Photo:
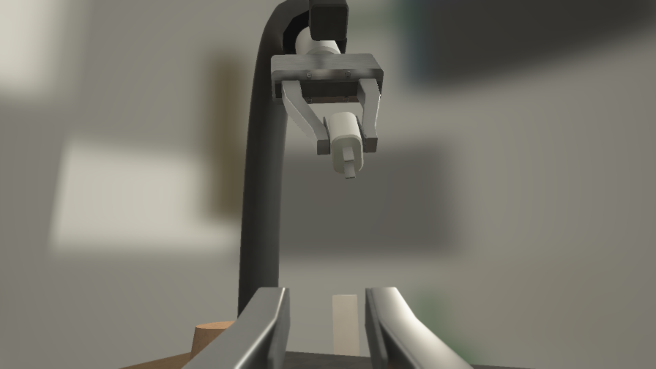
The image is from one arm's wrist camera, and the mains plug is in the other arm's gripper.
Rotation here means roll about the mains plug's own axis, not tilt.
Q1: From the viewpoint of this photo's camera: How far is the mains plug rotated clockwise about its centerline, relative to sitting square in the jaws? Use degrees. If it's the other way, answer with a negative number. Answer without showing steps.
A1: -7
